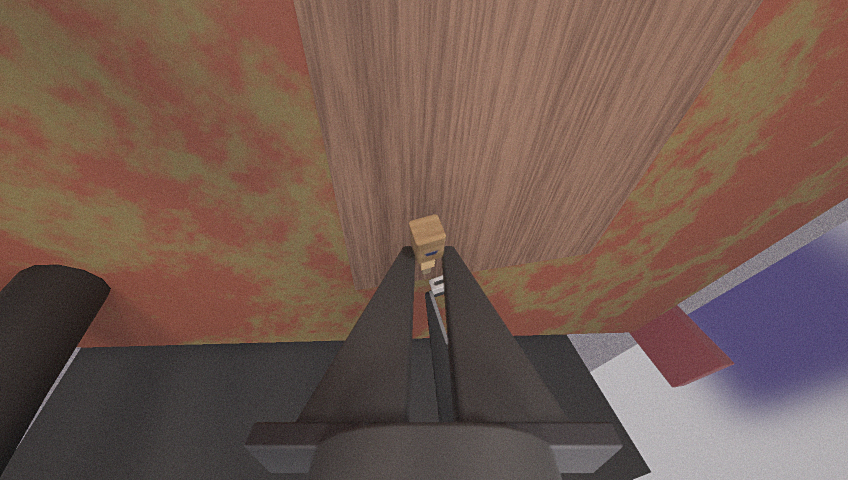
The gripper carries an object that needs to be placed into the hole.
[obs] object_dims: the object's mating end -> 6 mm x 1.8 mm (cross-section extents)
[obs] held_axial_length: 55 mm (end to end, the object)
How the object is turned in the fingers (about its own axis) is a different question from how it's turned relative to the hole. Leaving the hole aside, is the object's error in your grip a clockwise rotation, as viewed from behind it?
No

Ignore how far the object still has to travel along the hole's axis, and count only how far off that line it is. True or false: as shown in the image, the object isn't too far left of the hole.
False

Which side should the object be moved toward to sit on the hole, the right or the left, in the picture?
right

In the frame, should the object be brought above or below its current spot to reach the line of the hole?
Below

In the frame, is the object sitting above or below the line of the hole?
Above

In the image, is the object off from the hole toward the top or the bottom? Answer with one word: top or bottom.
top

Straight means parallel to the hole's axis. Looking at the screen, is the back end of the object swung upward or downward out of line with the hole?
upward

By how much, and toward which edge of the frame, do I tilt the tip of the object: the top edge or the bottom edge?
7° toward the top edge

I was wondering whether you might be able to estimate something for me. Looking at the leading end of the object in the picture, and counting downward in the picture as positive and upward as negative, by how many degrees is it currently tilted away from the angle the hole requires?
+7°

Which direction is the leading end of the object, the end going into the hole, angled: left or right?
left

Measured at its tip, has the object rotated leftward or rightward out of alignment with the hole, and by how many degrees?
Leftward, 5°
